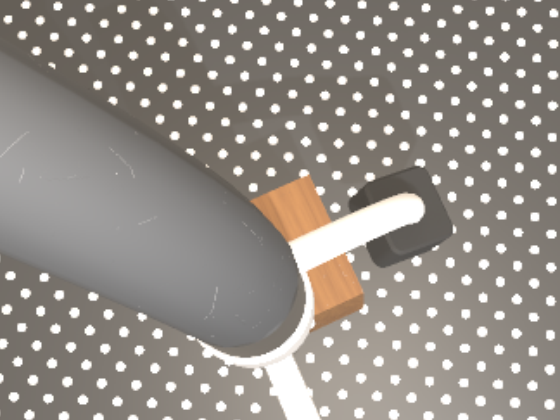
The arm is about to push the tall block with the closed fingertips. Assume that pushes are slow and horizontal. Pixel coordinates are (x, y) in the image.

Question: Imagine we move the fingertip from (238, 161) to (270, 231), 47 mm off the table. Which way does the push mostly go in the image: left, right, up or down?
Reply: down

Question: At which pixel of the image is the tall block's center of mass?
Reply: (308, 257)

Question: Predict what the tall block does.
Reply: It slides, and turns counterclockwise by about 10° (seen from above).
